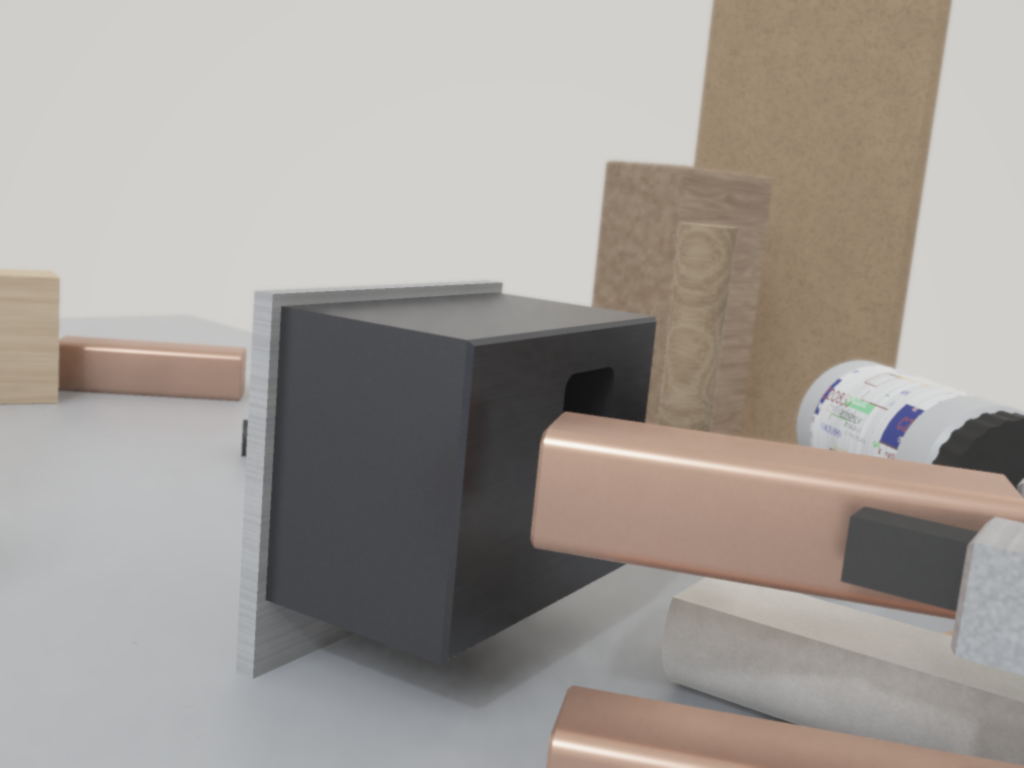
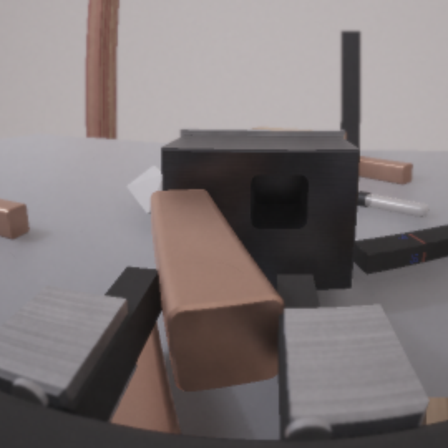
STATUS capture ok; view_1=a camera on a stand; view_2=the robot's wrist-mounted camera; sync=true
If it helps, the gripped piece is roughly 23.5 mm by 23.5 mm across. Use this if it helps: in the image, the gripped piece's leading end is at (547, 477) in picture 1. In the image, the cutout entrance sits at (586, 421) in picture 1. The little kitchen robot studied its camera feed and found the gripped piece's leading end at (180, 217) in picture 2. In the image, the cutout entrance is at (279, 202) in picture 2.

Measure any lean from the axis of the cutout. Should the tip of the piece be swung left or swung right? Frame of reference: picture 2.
It should be swung right.
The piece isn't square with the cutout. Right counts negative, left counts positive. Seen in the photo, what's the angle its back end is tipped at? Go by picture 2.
-18°
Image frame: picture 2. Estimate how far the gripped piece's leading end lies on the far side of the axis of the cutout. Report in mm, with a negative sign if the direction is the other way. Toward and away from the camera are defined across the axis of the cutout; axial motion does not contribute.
15
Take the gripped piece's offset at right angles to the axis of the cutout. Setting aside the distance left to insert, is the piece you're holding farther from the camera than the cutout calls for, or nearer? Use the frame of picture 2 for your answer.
Farther
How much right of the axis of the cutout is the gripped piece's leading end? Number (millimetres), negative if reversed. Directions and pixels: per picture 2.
-37
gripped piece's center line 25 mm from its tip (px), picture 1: (674, 497)
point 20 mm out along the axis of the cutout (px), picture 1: (665, 437)
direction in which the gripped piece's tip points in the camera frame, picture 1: [-0.97, -0.14, 0.21]
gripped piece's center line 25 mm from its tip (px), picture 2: (188, 241)
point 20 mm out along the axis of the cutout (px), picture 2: (280, 217)
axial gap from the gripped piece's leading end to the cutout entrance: 13 mm
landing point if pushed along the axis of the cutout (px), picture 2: (187, 208)
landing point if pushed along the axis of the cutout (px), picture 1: (492, 463)
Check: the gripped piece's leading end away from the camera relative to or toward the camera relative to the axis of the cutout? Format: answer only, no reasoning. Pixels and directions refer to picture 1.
toward
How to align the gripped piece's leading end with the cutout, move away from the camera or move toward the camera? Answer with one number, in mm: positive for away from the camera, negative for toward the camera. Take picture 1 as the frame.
37
